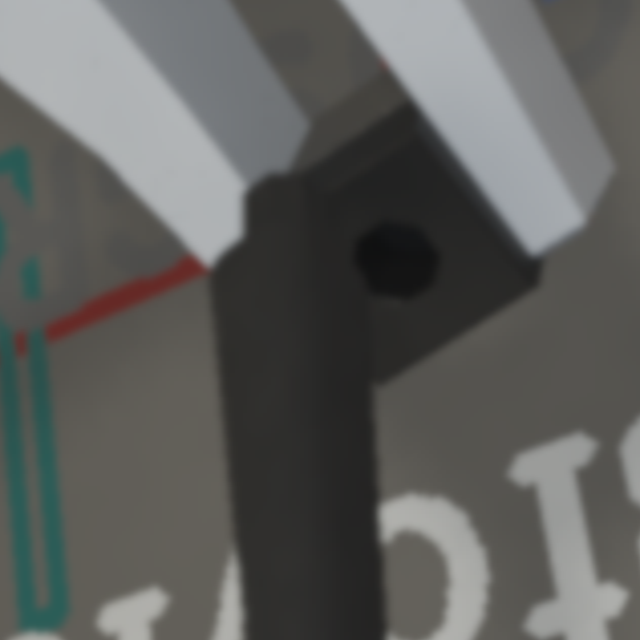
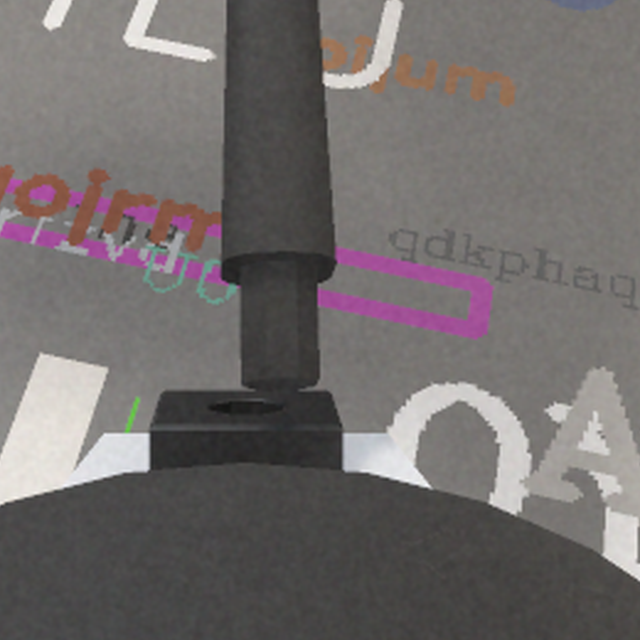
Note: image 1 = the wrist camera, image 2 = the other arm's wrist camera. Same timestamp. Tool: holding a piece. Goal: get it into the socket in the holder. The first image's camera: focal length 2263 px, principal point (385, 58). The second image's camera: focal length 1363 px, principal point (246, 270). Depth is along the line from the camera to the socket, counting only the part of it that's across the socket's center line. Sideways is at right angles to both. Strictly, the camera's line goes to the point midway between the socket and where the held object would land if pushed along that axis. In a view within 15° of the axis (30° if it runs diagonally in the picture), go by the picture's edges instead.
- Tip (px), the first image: (282, 203)
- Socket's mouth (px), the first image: (395, 263)
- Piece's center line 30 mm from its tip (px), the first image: (305, 507)
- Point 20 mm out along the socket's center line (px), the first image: (352, 389)
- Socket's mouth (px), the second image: (246, 406)
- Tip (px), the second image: (280, 384)
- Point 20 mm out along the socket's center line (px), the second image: (246, 165)
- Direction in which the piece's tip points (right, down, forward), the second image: [0.02, 0.97, -0.25]
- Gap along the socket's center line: 0.36 cm
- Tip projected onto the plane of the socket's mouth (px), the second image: (280, 430)
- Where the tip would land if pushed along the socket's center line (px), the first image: (291, 184)
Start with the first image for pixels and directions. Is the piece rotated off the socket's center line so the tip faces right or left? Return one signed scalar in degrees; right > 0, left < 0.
-18
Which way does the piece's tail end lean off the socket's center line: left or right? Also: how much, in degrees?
Right, 18°
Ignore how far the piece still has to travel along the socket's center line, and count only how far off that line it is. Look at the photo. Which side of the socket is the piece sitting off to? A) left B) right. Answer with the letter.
A
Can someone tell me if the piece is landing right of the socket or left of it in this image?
It's landing left of it.
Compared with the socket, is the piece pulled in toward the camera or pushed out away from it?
Pulled in
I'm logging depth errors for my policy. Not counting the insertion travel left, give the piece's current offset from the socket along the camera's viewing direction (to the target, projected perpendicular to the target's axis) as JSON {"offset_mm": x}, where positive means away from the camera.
{"offset_mm": -2.7}
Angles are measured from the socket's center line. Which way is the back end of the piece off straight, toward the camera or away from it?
Away from the camera, by 10°.
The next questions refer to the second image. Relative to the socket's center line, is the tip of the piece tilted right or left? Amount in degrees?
Right, 1°
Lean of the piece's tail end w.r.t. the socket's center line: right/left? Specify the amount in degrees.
Left, 1°
